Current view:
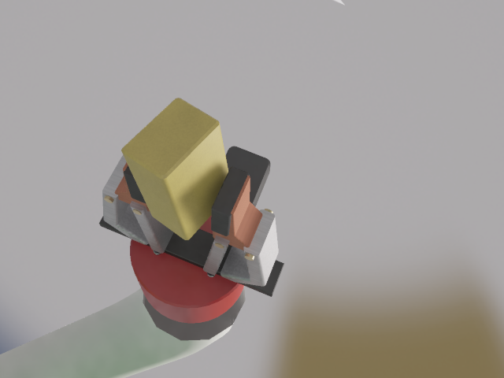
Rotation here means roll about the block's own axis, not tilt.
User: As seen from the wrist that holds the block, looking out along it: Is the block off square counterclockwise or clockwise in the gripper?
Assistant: Counterclockwise

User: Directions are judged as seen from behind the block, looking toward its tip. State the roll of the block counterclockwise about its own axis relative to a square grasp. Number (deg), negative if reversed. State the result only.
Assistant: 17

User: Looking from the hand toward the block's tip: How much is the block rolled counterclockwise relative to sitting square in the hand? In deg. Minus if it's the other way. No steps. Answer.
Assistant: 17

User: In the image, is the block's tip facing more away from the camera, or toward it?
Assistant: Toward
